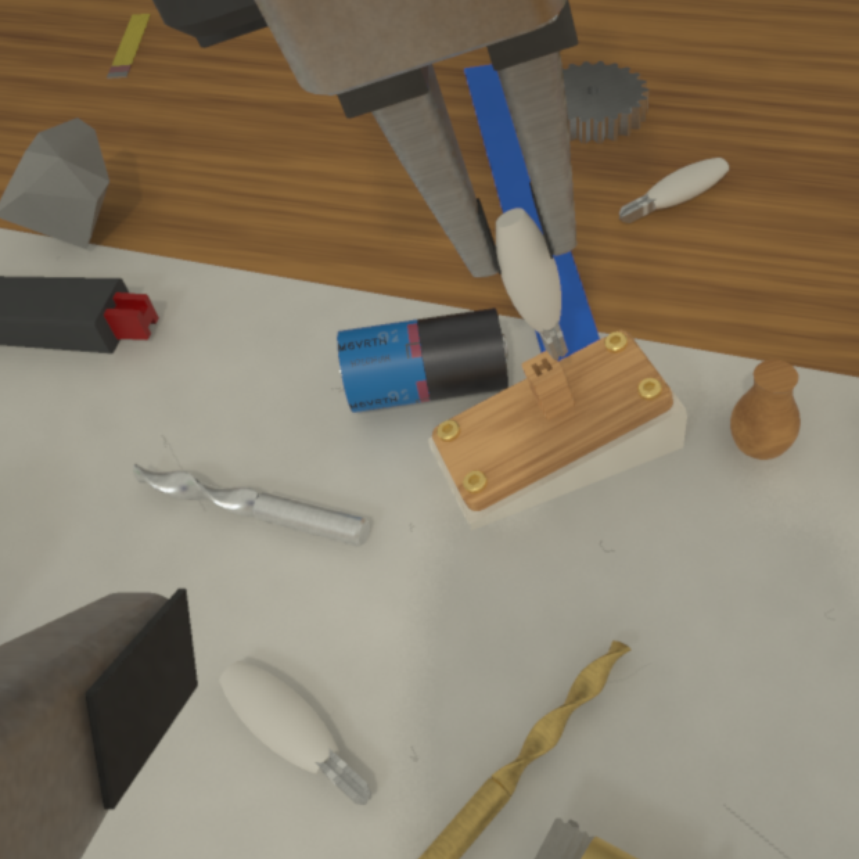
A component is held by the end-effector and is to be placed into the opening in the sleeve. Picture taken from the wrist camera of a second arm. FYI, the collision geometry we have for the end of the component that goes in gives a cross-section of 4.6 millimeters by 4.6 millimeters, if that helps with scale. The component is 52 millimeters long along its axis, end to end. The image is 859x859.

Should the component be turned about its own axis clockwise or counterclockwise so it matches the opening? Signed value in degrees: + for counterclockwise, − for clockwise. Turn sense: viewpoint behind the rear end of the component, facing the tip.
-4
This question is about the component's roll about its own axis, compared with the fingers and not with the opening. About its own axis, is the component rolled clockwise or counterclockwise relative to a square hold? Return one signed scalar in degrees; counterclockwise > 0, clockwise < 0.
19
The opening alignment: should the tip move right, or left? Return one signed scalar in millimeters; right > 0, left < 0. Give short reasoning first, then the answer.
Tip at (558, 355), opening at (541, 367)
Gap along the axis ≈ 2.2 mm
Pushed straight in, it lands at (560, 360)
Its miss has a component of 19.6 px right
Scale that way ≈ 3.59 px/mm
Offset = 19.6 / 3.59 = 5.5 mm
Answer: -5.5
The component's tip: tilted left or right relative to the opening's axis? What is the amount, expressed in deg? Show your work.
Tip at (558, 355)
50 mm back along its center line: (512, 223)
If it were straight, that would be at (512, 221)
The difference has a component of 0.4 px left
At about 4.3 px/mm, that's 0.4 / 4.3 = 0.1 mm
Its rear end leans asin(0.1 / 50) = 0° that way
Answer: 0°
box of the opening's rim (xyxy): [531, 357, 552, 376]
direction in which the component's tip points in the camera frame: [0.23, 0.52, 0.82]
